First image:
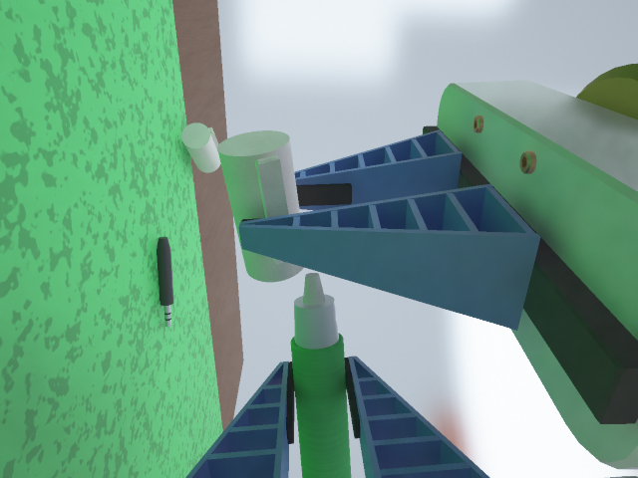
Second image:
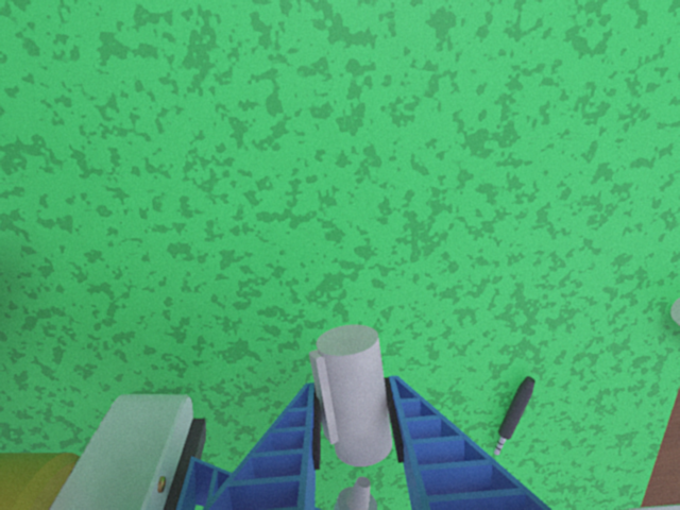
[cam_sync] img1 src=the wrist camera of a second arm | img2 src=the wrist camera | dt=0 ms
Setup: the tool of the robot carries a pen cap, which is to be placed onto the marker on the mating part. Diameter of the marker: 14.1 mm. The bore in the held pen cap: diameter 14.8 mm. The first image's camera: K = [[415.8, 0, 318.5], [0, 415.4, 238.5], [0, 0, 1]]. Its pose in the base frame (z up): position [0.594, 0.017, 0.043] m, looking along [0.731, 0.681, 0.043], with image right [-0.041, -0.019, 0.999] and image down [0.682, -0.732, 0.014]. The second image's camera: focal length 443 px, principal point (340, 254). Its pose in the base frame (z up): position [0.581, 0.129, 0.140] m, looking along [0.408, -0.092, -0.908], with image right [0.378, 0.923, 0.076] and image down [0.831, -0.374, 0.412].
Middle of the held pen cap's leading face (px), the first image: (276, 263)
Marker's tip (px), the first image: (312, 274)
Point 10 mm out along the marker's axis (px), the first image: (310, 243)
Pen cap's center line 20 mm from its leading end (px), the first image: (265, 206)
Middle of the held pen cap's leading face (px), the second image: (363, 445)
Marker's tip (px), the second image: (363, 482)
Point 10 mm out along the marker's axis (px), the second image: (371, 456)
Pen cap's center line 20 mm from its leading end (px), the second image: (355, 392)
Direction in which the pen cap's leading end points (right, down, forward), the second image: [0.14, 0.94, 0.30]
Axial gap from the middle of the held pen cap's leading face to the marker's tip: 4.2 mm
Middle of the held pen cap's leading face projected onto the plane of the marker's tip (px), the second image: (360, 455)
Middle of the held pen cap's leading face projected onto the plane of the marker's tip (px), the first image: (277, 276)

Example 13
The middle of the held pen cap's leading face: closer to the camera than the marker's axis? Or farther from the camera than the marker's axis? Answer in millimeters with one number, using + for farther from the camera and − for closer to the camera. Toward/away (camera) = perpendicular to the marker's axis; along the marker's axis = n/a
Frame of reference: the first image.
1.1

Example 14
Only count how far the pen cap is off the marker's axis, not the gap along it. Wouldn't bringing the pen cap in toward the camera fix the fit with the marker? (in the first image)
Yes

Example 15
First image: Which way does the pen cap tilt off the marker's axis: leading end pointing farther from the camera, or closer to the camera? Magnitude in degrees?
20 degrees farther

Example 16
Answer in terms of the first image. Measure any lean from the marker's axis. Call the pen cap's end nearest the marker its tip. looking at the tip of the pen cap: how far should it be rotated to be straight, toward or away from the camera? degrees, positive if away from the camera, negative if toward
-20°

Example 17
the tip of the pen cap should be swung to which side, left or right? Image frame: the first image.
left
